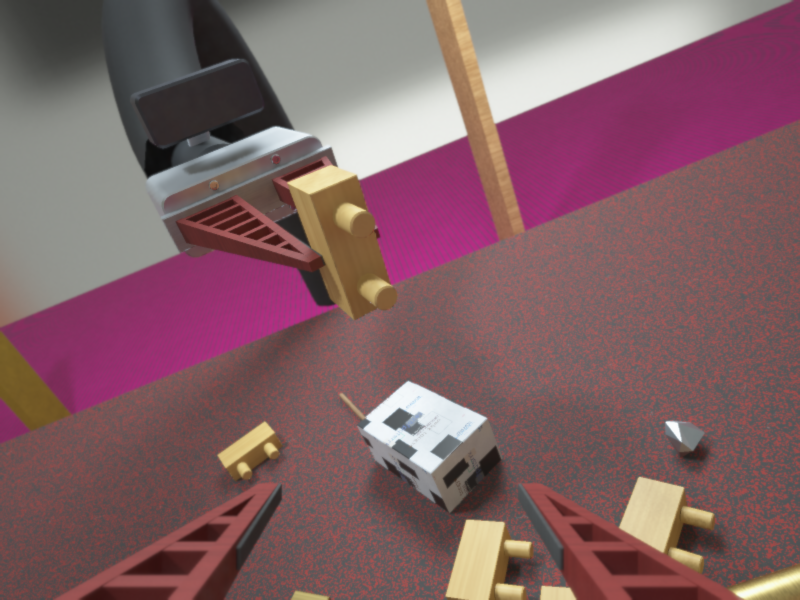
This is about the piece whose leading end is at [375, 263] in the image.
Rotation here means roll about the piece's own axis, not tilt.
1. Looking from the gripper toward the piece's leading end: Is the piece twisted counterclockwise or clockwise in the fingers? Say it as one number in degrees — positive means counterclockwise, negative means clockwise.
+1
